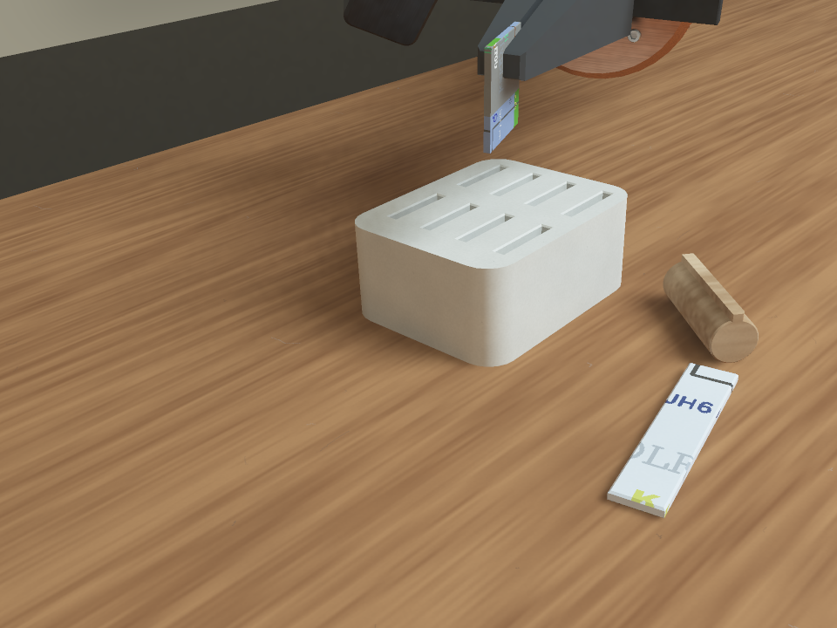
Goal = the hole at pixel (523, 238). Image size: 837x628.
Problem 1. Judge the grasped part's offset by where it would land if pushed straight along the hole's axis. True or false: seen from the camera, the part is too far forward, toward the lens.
True

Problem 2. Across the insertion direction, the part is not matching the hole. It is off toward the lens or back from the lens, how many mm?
Toward the lens, 2.1 mm.

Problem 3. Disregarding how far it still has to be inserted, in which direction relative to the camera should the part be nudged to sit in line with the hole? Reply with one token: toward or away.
away

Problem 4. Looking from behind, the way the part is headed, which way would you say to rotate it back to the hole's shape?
Clockwise.

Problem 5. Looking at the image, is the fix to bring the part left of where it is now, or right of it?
The fix is to bring it right.

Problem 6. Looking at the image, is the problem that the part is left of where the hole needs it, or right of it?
It's left of it.

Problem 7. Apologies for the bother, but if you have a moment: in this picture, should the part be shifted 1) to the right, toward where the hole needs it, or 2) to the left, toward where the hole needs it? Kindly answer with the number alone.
1

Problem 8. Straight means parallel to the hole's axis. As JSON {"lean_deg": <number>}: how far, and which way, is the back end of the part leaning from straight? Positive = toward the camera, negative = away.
{"lean_deg": 6}

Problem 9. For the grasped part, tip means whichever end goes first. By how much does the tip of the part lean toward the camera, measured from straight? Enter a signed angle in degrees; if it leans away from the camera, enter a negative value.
-6°
